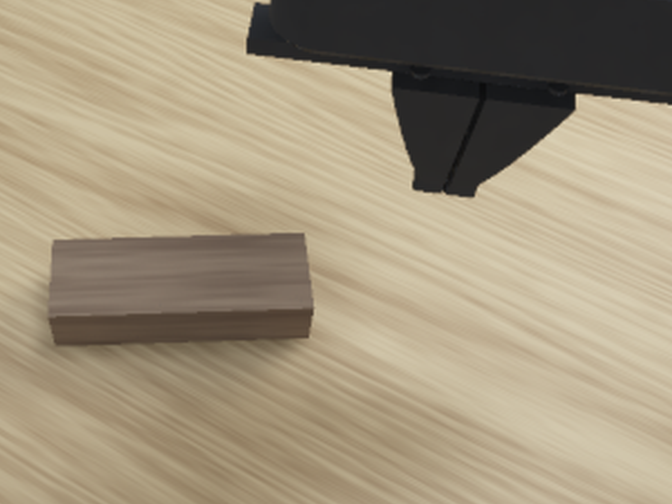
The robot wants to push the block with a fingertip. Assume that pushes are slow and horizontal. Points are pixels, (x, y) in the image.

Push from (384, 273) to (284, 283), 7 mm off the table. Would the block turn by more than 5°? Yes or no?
No
